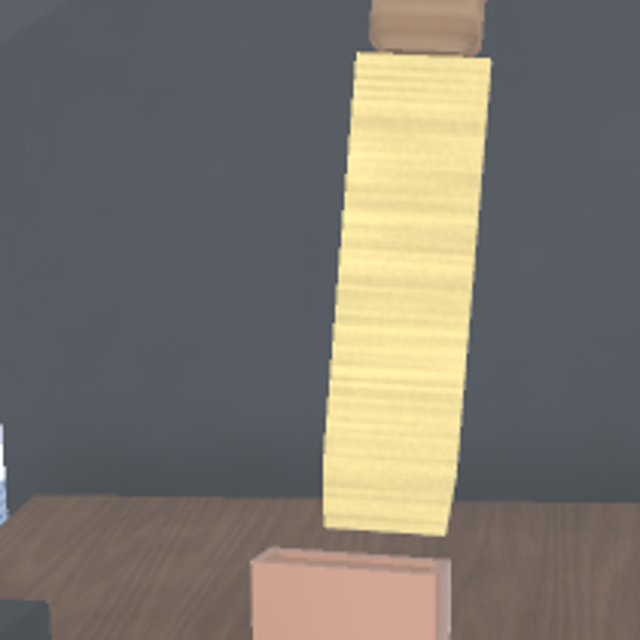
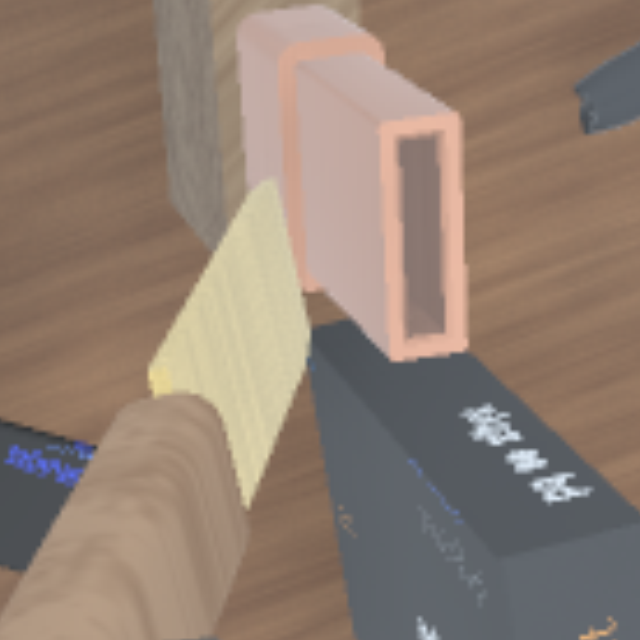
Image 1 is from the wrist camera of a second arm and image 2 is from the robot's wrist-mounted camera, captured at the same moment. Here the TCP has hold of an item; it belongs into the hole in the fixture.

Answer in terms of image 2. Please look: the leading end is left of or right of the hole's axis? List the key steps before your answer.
Leading end at (289, 256), hole at (424, 239)
Gap along the axis ≈ 0.6 mm
Pushed straight in, it lands at (287, 255)
Its miss has a component of 135.6 px left
Scale that way ≈ 9.83 px/mm
Offset = 135.6 / 9.83 = 13.8 mm
Answer: Left
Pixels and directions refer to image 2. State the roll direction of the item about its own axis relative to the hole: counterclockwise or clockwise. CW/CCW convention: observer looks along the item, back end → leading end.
Counterclockwise
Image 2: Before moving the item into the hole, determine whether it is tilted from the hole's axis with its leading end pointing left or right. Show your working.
Leading end at (289, 256)
50 mm back along its center line: (208, 426)
If it were straight, that would be at (421, 398)
The difference has a component of 203.1 px left
At about 12.03 px/mm, that's 203.1 / 12.03 = 16.9 mm
Its back end leans asin(16.9 / 50) = 20° that way, so its leading end points right
Answer: Right
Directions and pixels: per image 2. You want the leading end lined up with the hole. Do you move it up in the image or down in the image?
Up
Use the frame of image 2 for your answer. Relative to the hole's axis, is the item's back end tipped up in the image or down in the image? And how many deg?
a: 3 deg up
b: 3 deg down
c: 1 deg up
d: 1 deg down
b
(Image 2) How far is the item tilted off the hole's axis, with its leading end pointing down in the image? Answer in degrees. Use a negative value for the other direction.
-3
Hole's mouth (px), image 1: (351, 560)
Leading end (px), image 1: (384, 531)
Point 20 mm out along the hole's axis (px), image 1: (350, 398)
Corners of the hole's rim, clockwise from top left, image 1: (270, 559), (280, 551), (432, 562), (423, 570)
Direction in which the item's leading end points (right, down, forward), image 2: [0.23, -0.48, 0.85]
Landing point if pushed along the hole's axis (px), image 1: (384, 536)
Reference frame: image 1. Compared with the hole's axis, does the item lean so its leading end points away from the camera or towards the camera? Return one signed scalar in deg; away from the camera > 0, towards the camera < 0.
-19
